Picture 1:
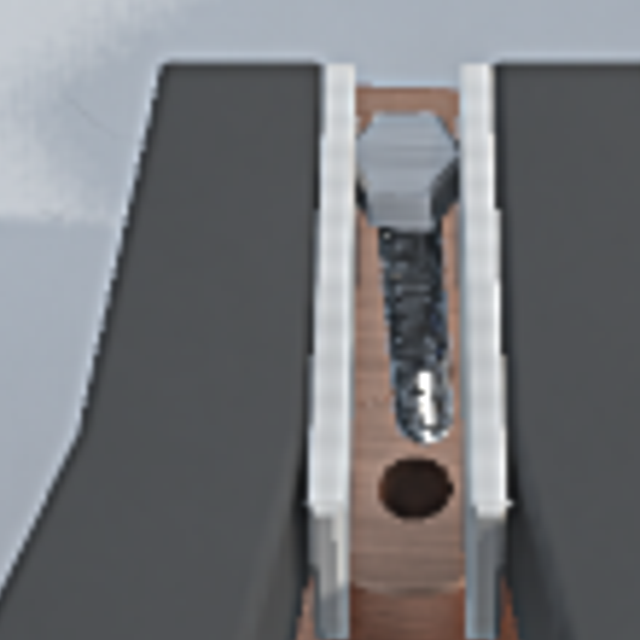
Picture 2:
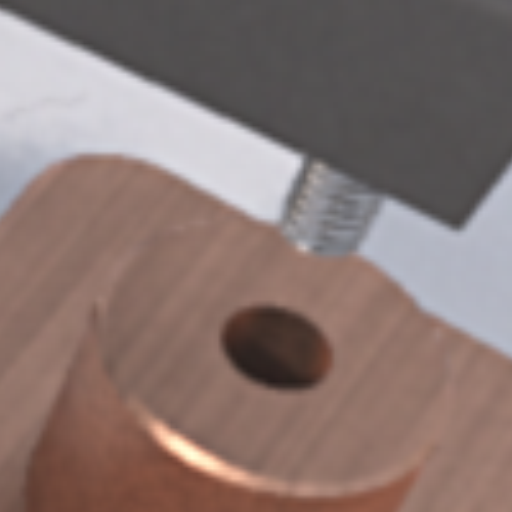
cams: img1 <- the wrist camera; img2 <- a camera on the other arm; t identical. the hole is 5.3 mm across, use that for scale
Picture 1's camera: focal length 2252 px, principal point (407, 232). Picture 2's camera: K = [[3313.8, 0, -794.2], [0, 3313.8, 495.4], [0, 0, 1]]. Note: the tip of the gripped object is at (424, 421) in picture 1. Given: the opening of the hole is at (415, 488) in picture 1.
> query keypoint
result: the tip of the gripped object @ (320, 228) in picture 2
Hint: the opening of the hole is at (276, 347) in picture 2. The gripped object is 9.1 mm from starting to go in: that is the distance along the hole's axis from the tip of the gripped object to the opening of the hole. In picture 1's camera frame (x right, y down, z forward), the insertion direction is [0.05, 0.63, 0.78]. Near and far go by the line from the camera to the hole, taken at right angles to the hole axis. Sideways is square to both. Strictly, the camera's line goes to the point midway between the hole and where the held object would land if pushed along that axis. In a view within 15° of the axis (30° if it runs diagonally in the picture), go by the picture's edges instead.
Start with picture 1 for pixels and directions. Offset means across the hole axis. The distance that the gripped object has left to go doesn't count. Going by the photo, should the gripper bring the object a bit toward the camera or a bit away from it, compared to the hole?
A bit away from the camera, 0.6 mm.
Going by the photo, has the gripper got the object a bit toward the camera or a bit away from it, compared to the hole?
A bit toward the camera, 0.6 mm.
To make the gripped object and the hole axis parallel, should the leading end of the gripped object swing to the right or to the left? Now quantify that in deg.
0°
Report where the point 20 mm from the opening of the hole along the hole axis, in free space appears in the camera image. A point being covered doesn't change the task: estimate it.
(400, 316)
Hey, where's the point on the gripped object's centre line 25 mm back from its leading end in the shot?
(405, 177)
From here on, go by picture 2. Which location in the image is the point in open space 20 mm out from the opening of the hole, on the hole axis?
(427, 47)
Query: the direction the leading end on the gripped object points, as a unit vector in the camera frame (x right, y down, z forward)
[-0.06, 0.60, 0.80]
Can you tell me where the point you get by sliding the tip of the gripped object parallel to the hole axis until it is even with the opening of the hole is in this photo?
(257, 356)
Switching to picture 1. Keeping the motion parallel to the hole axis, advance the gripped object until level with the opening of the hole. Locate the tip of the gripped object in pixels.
(430, 495)
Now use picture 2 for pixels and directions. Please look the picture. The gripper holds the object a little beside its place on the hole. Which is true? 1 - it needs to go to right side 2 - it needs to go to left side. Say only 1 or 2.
1
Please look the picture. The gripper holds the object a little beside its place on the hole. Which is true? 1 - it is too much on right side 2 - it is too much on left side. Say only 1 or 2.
2
